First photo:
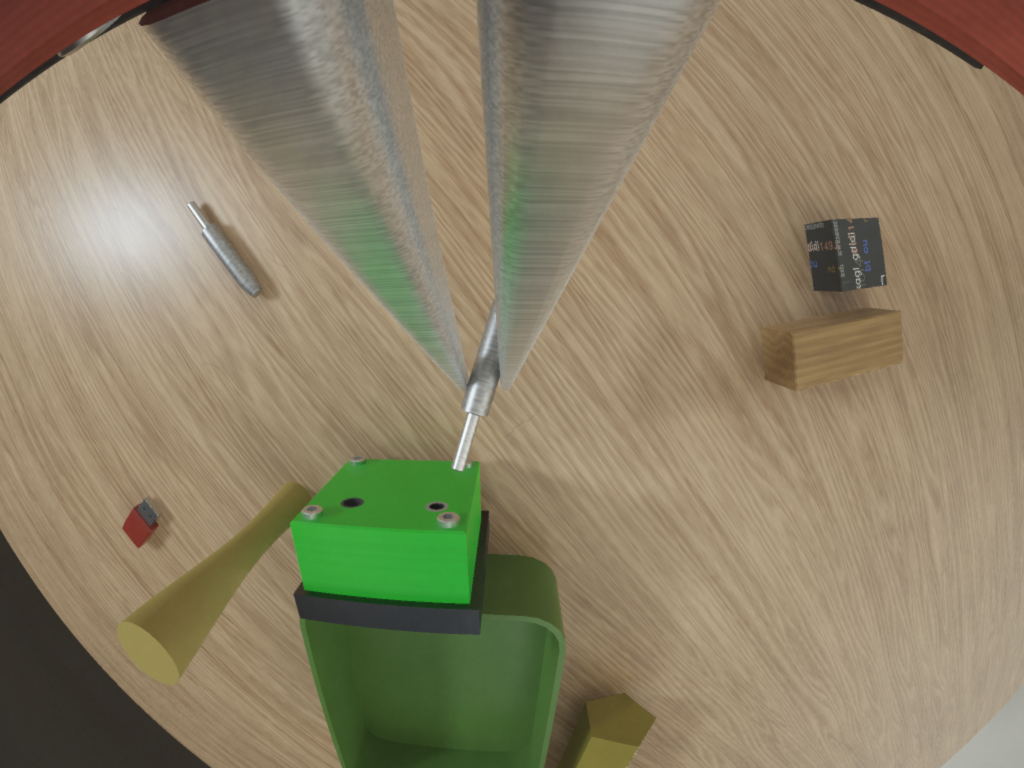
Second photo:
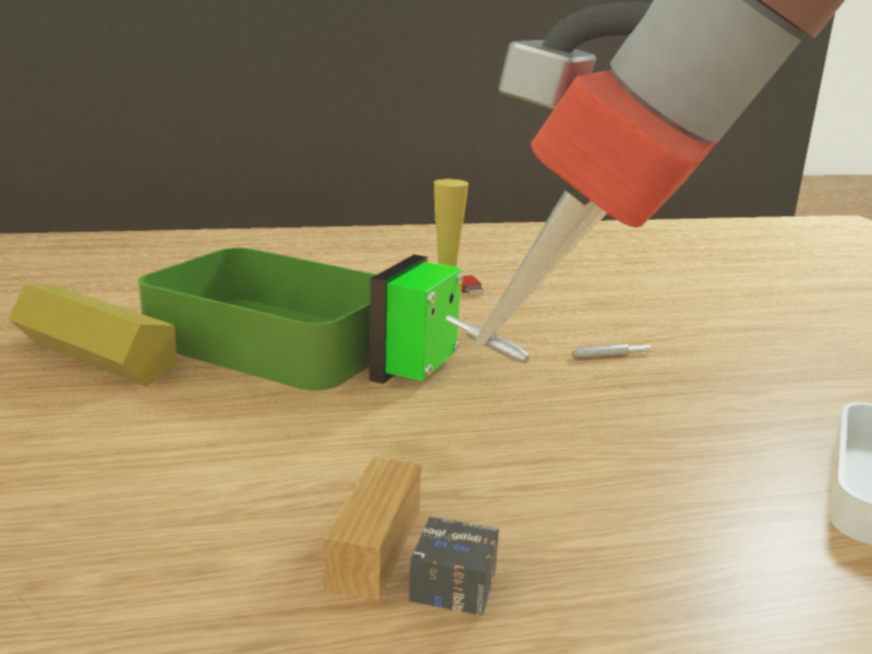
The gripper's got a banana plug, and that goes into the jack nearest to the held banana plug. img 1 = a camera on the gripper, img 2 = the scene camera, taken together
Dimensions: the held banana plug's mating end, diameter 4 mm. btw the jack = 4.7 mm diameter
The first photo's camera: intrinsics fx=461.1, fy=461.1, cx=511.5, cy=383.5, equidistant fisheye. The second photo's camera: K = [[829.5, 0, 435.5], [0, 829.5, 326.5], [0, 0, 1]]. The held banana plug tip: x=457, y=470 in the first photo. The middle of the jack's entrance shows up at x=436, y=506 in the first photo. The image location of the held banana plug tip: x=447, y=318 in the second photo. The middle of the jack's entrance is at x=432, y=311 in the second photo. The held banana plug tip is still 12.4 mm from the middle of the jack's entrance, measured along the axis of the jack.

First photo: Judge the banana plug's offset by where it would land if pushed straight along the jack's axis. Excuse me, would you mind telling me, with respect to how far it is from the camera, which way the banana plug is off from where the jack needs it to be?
Too near the camera

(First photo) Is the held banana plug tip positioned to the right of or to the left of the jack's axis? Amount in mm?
6.7 mm right

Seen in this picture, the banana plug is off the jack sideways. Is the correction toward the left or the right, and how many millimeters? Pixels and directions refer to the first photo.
Toward the left, 6.7 mm

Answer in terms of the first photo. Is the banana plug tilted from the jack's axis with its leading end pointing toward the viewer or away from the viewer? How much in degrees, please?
6 degrees toward

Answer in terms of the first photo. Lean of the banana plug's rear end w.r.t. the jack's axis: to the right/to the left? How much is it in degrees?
18 degrees right

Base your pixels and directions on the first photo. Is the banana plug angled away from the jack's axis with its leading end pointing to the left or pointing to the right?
Left
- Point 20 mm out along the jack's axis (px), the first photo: x=433, y=444
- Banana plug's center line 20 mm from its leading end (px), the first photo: x=476, y=405
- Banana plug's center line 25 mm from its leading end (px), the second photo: x=480, y=335
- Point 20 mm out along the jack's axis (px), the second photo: x=464, y=317
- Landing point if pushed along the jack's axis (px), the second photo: x=428, y=314
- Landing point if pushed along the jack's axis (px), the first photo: x=458, y=507
